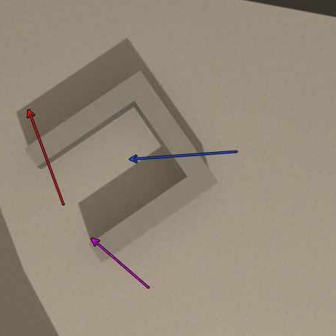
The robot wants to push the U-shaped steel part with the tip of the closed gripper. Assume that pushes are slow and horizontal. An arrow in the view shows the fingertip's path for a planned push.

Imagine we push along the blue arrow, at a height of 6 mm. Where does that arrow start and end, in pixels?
From (236, 151) to (130, 159)

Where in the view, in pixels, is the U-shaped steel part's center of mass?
(133, 158)

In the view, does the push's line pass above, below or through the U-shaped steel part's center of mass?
Through it

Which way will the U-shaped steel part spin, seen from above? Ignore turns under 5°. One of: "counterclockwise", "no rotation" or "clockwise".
no rotation
